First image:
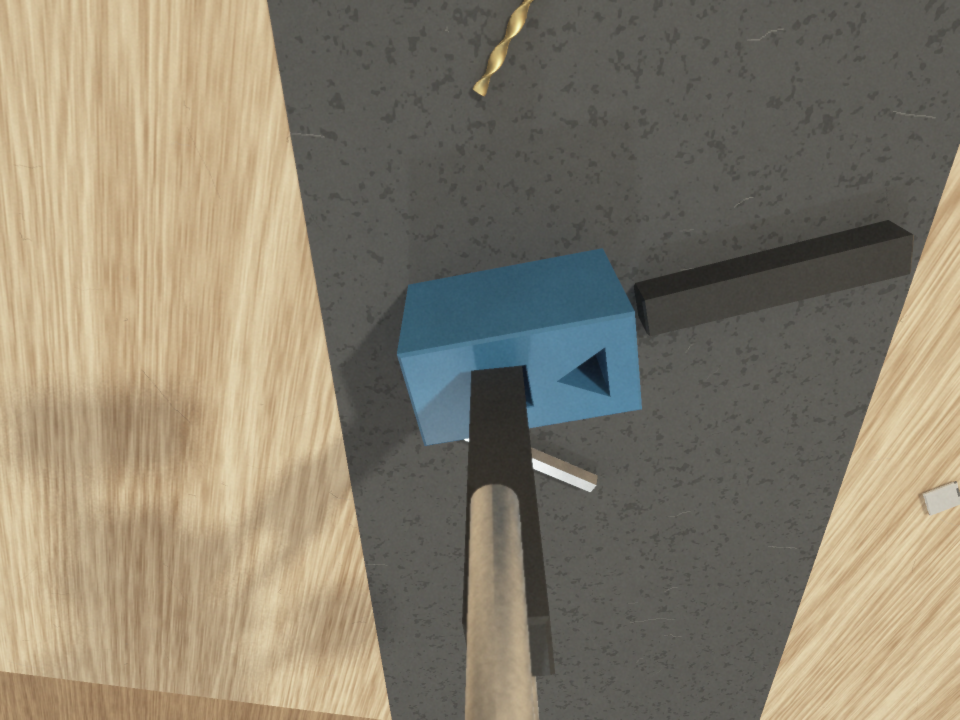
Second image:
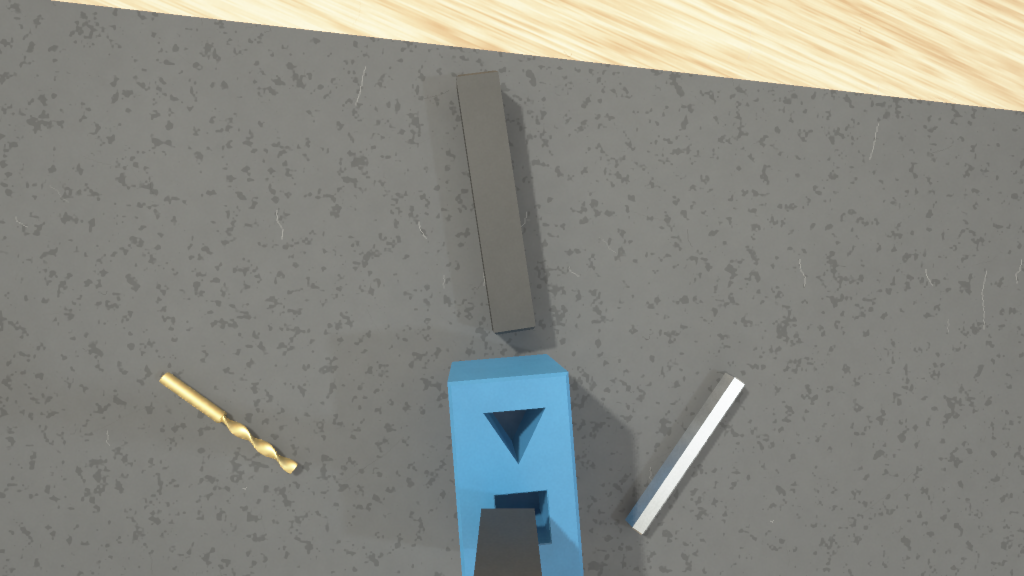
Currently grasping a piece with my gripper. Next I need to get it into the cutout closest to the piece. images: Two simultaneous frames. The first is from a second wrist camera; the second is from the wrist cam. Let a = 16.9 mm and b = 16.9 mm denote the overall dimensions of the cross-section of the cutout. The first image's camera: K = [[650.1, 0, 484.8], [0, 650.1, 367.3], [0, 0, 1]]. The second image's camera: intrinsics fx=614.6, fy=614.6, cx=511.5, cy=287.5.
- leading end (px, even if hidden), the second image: (507, 533)
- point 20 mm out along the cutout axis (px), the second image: (528, 545)
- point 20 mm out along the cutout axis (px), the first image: (508, 425)
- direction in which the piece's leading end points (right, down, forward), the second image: [-0.01, -0.02, 1.00]
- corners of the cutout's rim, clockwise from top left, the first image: (475, 374), (525, 365), (533, 406), (485, 414)
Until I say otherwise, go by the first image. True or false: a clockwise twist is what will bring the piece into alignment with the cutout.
False
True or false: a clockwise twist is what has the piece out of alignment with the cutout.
True
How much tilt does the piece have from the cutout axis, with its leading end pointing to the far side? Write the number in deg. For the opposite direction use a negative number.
4
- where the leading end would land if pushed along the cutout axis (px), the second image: (506, 525)
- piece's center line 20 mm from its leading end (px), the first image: (500, 421)
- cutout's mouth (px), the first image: (504, 390)
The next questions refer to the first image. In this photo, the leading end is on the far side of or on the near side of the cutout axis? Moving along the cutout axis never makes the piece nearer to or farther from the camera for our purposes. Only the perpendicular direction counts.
near side
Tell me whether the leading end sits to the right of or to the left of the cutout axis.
left
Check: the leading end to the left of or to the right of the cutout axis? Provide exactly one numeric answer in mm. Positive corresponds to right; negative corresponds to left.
-2
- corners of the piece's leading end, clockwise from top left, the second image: (484, 510), (531, 510), (531, 556), (484, 556)
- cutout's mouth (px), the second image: (522, 519)
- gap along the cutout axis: 6 mm
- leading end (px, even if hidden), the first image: (499, 388)
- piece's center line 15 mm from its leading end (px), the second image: (507, 555)
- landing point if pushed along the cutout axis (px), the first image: (498, 378)
